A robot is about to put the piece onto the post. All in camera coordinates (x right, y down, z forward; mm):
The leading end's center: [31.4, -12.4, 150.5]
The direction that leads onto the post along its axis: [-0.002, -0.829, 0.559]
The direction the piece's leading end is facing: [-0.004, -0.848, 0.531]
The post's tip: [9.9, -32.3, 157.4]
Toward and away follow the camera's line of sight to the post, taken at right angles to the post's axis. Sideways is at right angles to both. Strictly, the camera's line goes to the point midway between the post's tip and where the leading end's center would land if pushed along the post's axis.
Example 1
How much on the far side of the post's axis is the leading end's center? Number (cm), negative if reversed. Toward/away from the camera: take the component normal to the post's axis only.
0.92
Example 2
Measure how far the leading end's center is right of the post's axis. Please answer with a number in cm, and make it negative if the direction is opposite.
2.01
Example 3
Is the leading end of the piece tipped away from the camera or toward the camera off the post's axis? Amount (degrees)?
Toward, 2 degrees
